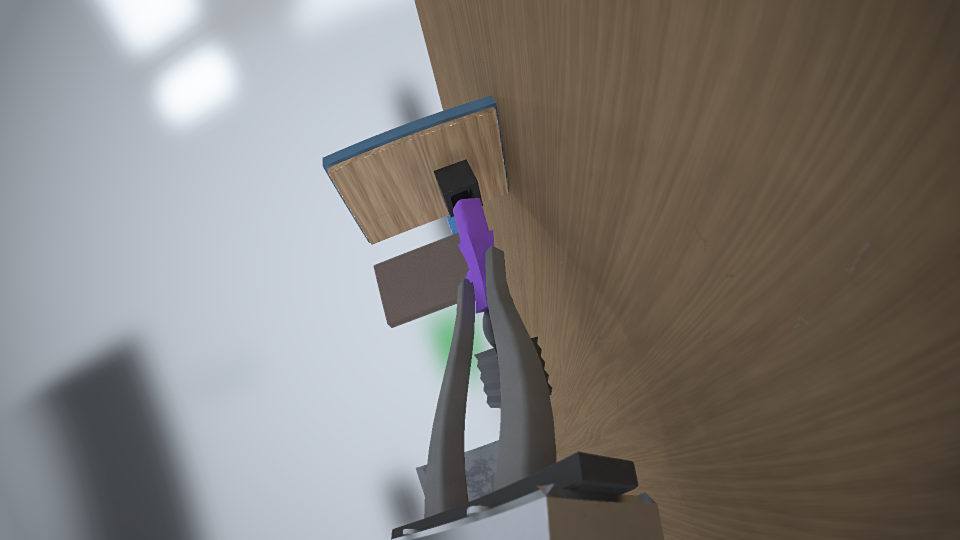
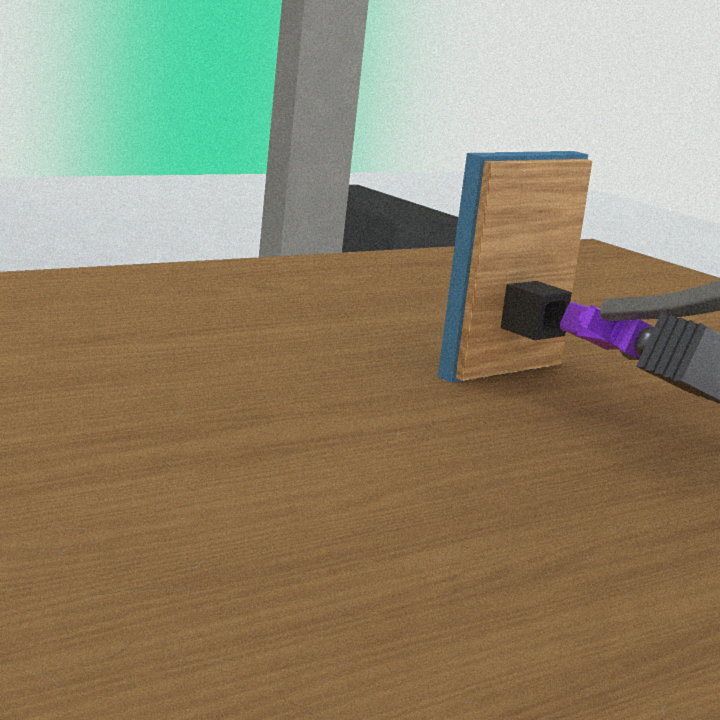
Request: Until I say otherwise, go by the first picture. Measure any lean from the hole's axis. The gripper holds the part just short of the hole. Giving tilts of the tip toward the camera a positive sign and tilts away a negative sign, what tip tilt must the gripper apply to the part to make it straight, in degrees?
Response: -19°
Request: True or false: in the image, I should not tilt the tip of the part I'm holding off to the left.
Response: False
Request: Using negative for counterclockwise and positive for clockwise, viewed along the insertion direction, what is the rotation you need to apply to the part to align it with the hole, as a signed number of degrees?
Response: -24°
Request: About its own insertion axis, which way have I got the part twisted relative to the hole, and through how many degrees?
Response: Clockwise, through 24 degrees.
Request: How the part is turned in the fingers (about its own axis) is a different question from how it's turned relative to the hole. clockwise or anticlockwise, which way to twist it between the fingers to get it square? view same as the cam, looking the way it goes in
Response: clockwise
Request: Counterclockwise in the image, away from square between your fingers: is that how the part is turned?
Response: Yes
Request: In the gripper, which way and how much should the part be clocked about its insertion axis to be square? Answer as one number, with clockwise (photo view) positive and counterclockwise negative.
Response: 22°
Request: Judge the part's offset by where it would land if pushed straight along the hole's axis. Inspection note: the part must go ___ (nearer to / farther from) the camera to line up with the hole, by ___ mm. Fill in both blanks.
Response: Farther from, 4 mm
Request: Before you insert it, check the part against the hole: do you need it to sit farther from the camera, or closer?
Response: Farther
